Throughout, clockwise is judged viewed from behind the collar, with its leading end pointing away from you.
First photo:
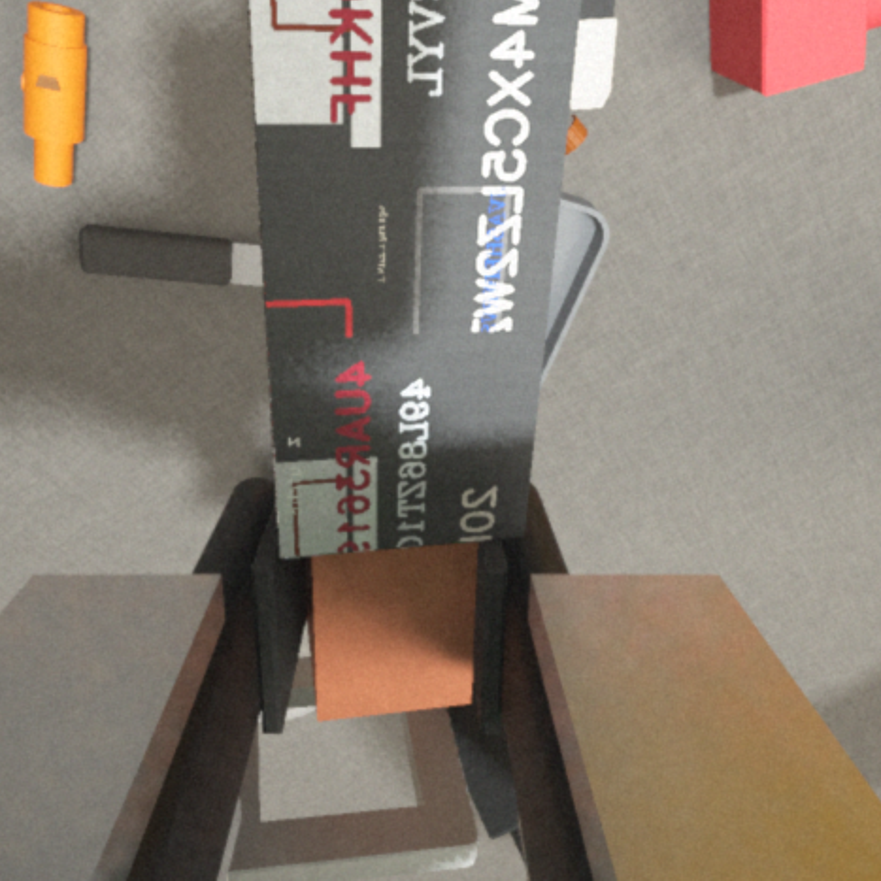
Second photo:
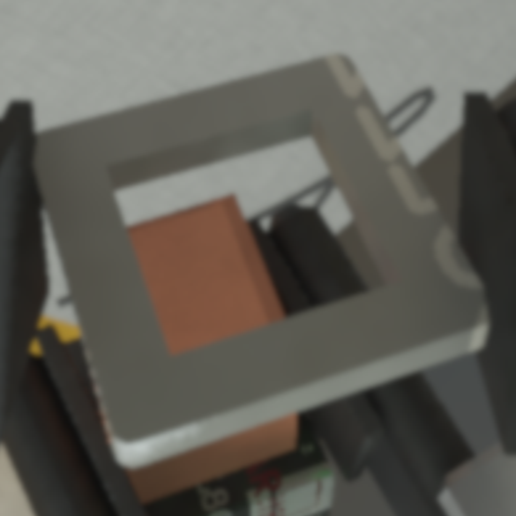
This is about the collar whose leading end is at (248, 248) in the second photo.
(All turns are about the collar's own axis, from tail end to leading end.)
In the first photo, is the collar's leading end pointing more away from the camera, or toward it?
toward

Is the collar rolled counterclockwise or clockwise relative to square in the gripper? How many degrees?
20 deg counterclockwise
